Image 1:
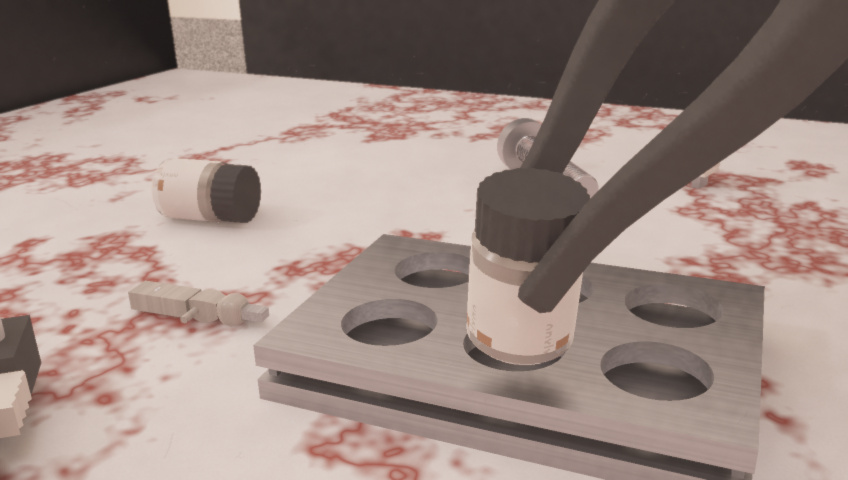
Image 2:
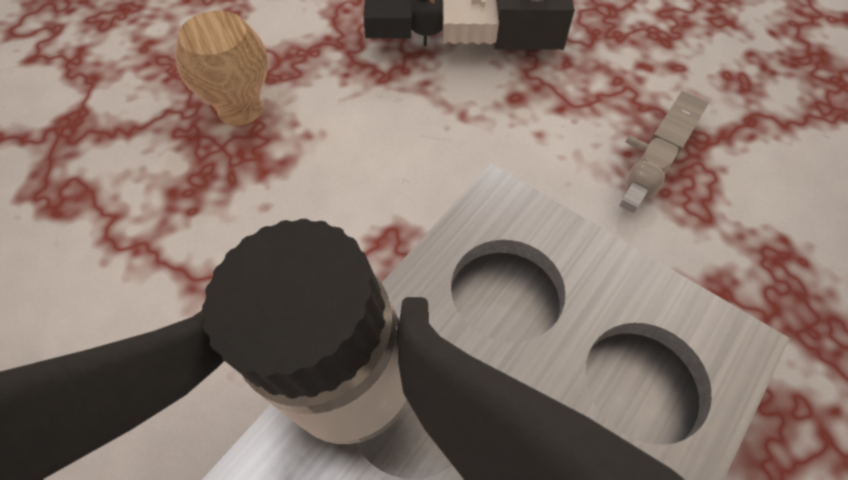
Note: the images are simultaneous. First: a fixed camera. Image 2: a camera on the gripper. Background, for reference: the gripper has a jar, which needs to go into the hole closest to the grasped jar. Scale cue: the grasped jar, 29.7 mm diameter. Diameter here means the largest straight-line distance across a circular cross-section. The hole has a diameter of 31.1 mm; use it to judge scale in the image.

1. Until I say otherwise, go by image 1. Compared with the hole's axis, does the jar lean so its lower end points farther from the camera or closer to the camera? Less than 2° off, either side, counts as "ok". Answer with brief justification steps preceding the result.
If it were straight, the jar would be seen about 60° from end-on
It's seen about 52° from end-on
Its top leans 60 - 52 = 8° closer to the camera, so its lower end points farther from the camera
Final answer: Farther
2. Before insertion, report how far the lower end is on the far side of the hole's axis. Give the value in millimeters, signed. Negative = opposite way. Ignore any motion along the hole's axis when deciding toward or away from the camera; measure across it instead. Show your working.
Image 1: lower end at (519, 335), hole at (514, 343)
Image 2: lower end at (352, 378), hole at (413, 410)
Let g be the gap along the axis, d the offset away from image 1's camera, and s the offset to the right in image 1
s ≈ 1.3 mm
In image 1 it looks 2.4 mm out along the axis: 0.86 g + 0.51 d = 2.4
In image 2 it looks -13.7 mm across the axis (right is positive): 0.92 d - 0.4 s = -13.7
Solving: g = 11.3 mm, d = -14.3 mm
Final answer: -14.3
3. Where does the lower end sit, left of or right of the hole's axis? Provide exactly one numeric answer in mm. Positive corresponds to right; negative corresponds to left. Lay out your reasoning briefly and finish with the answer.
Lower end at (519, 335), hole at (514, 343)
Gap along the axis ≈ 11.2 mm
Pushed straight in, it lands at (518, 369)
Its miss has a component of 4.5 px right
Scale that way ≈ 3.42 px/mm
Offset = 4.5 / 3.42 = 1.3 mm
Final answer: 1.3
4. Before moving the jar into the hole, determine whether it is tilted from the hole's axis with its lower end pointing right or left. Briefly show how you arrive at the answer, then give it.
Lower end at (519, 335)
30 mm back along its center line: (528, 244)
If it were straight, that would be at (521, 236)
The difference has a component of 6.5 px right
At about 3.83 px/mm, that's 6.5 / 3.83 = 1.7 mm
Its top leans asin(1.7 / 30) = 3° that way, so its lower end points left
Final answer: Left
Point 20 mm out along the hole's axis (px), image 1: (515, 284)
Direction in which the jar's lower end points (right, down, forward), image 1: [-0.02, 0.86, 0.52]
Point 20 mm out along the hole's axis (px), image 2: (412, 384)
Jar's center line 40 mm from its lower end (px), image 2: (296, 304)
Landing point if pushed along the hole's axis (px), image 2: (357, 393)
